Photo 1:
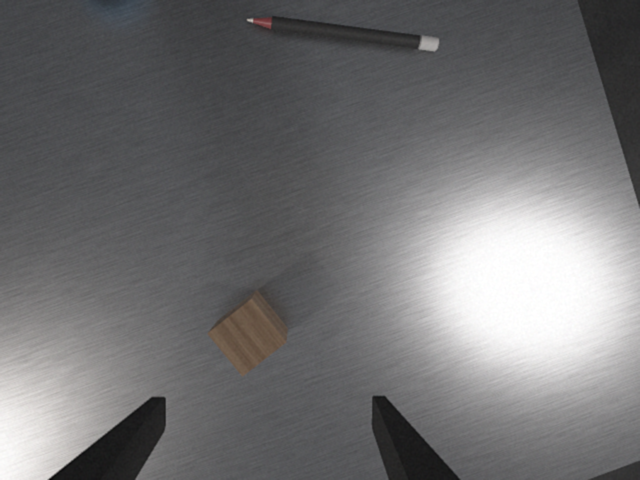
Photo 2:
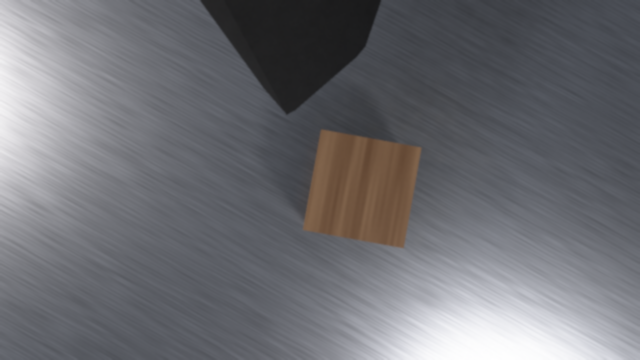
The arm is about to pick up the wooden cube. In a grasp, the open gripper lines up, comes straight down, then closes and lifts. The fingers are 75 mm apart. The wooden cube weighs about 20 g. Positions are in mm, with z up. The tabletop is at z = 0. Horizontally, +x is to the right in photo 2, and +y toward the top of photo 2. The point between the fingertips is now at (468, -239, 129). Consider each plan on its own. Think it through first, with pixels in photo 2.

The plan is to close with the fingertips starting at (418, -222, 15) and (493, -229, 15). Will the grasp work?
Open fingertips: (251, 183) and (466, 203)
Their height above the table: 15 mm
Way in: clear.
The fingers overlap it by 17 mm from their tips.
Width at the pads: 33 mm
Once gripped, the pads press on it about 5° from head-on.
Weight: about 20 g
Center of mass: (358, 188), 2 mm horizontally from the middle of where it's gripped
The pads can hold that.
Answer: Yes.

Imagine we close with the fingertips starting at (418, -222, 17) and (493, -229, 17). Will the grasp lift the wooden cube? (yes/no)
Open fingertips: (250, 183) and (466, 203)
Their height above the table: 17 mm
Way in: clear.
The fingers overlap it by 16 mm from their tips.
Width at the pads: 33 mm
Once gripped, the pads press on it about 5° from head-on.
Weight: about 20 g
Center of mass: (358, 188), 2 mm horizontally from the middle of where it's gripped
The pads can hold that.
Answer: yes

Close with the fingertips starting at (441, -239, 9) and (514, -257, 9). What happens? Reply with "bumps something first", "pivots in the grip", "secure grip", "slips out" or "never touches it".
Open fingertips: (317, 231) and (519, 281)
Their height above the table: 9 mm
Way in: a finger hits the wooden cube at (307, 230).
Answer: bumps something first

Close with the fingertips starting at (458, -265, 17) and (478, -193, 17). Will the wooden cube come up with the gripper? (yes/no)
Open fingertips: (366, 309) and (422, 99)
Their height above the table: 17 mm
Way in: clear.
The fingers overlap it by 15 mm from their tips.
Width at the pads: 31 mm
Once gripped, the pads press on it head-on.
Weight: about 20 g
Center of mass: (358, 188), 14 mm horizontally from the middle of where it's gripped
The pads can hold that.
Answer: yes

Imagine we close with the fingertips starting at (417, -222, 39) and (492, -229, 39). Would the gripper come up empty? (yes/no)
Open fingertips: (237, 181) and (485, 204)
Their height above the table: 39 mm
Way in: clear.
Between the pads: nothing. They close 7 mm short of it.
Answer: yes
